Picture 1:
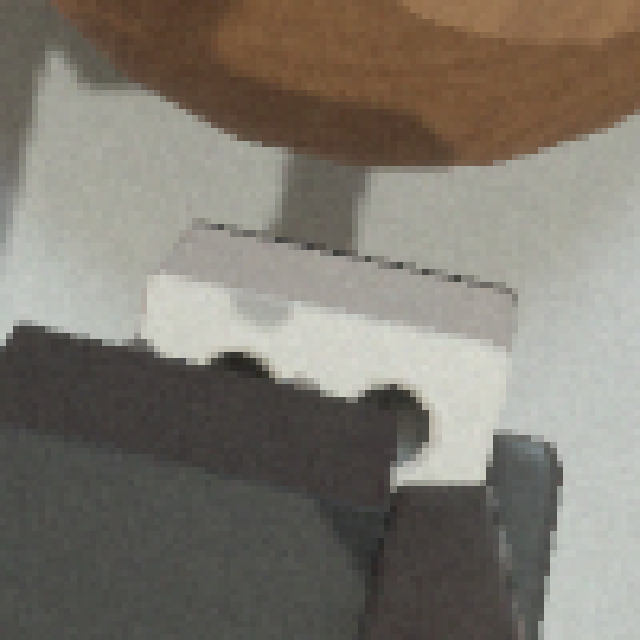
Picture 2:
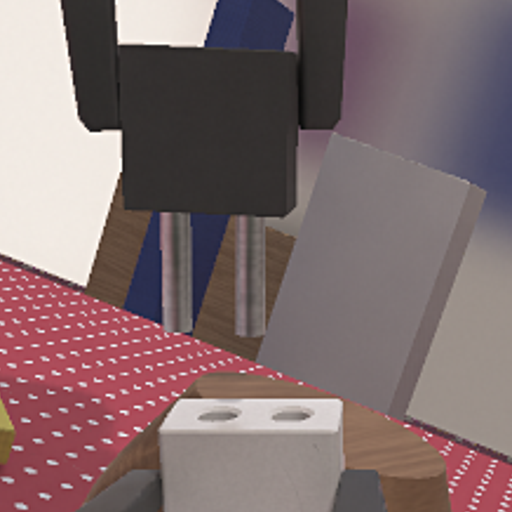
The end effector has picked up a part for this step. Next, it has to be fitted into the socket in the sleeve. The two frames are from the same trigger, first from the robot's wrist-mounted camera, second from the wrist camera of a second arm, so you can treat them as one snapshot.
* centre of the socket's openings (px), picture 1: (310, 412)
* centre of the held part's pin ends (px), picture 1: (214, 388)
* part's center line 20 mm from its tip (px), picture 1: (188, 459)
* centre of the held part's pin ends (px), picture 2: (213, 331)
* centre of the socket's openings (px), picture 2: (253, 413)
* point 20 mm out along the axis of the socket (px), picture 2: (248, 293)
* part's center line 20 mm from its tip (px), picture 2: (213, 208)
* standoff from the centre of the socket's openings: 12.9 mm
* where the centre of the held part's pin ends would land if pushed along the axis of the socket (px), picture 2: (217, 406)
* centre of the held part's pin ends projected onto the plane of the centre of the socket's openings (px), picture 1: (236, 348)

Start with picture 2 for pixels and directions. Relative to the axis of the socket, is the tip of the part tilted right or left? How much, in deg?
3 degrees left

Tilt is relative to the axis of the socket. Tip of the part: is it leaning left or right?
Left.

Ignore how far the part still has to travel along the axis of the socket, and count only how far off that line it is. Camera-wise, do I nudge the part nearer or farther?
nearer

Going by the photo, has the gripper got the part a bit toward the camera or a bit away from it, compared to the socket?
A bit away from the camera, 4.7 mm.

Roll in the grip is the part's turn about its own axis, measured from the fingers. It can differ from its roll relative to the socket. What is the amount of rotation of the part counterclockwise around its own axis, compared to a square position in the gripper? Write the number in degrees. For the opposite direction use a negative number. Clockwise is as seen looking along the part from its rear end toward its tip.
-14

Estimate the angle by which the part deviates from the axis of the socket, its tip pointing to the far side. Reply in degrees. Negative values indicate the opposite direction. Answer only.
0

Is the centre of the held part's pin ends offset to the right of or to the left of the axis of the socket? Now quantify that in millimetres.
5.9 mm left

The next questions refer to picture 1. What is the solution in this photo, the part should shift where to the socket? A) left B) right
B

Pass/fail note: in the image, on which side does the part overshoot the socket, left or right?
Left
